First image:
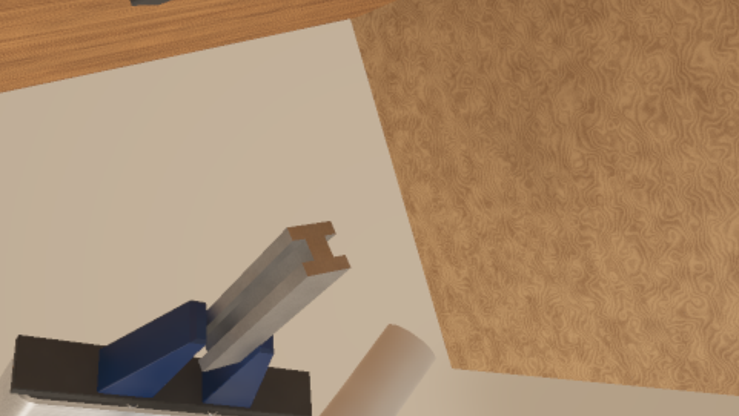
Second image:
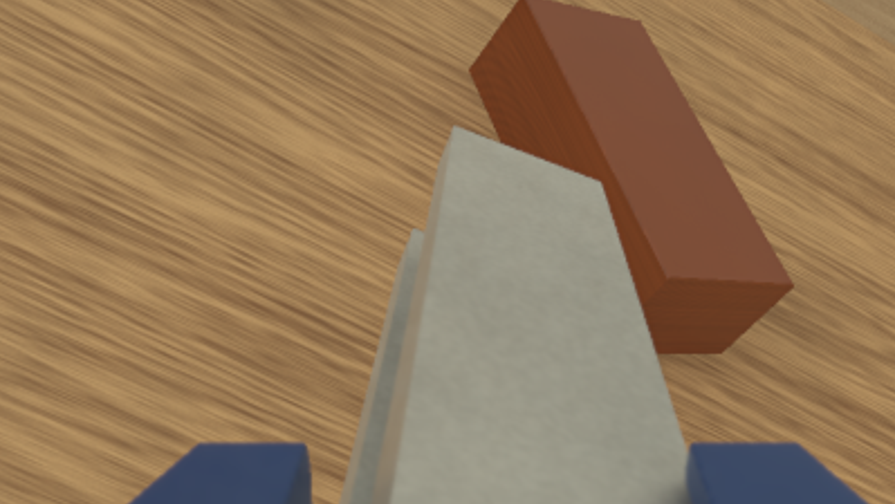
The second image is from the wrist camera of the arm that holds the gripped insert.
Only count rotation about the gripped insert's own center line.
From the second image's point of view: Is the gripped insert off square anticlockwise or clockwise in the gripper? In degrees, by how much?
Clockwise, 22°

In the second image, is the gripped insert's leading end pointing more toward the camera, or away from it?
Away
